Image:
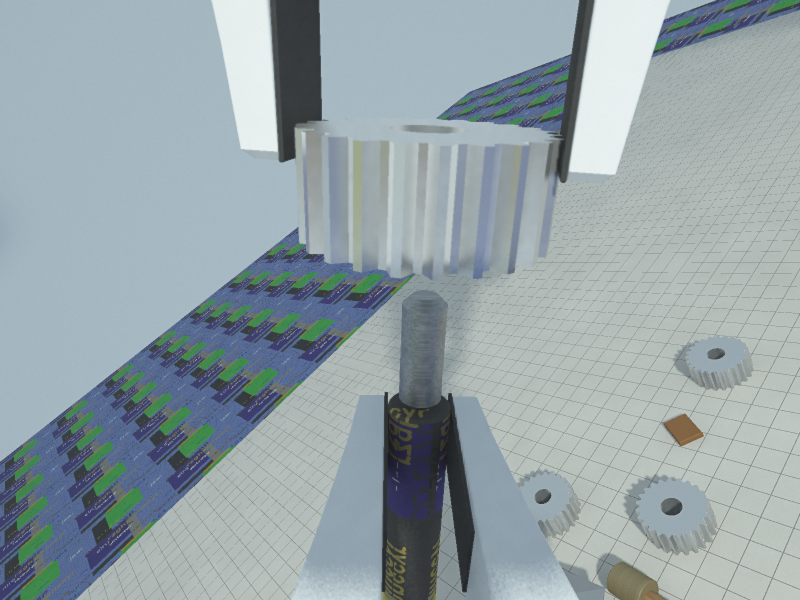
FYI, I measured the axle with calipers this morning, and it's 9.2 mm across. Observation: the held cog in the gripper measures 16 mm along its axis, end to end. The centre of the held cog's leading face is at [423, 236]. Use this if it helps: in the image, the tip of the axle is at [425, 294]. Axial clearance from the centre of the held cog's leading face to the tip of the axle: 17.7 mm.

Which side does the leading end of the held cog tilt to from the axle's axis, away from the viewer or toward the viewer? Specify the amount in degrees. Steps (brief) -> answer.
If it were straight, the held cog would be seen about 74° from end-on
It's seen about 74° from end-on
Its rear end leans 74 - 74 = 0°
So: 0 deg

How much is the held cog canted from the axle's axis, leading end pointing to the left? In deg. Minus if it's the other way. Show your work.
Leading end at [423, 236]
10 mm back along its center line: [426, 170]
If it were straight, that would be at [426, 170]
The difference has a component of 0.0 px to the left
At about 6.87 px/mm, that's 0.0 / 6.87 = 0.0 mm
Its rear end leans asin(0.0 / 10) = 0° that way
So: 0

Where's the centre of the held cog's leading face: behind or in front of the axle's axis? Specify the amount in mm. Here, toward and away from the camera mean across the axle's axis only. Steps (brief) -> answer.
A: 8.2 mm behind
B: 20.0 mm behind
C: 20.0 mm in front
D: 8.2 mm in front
Leading end at [423, 236], axle at [425, 294]
Gap along the axis ≈ 17.7 mm
Pushed straight on, it lands at [418, 339]
Its miss has a component of 44.9 px toward the viewer
Scale that way ≈ 2.25 px/mm
Offset = 44.9 / 2.25 = 20.0 mm
So: C

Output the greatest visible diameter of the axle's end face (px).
27

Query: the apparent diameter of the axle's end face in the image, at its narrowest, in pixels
10

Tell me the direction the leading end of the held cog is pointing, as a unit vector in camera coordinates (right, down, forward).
[-0.03, 0.92, 0.40]

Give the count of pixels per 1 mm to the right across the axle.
5.0

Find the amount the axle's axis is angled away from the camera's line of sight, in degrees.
68

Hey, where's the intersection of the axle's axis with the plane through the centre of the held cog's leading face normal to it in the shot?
[430, 207]
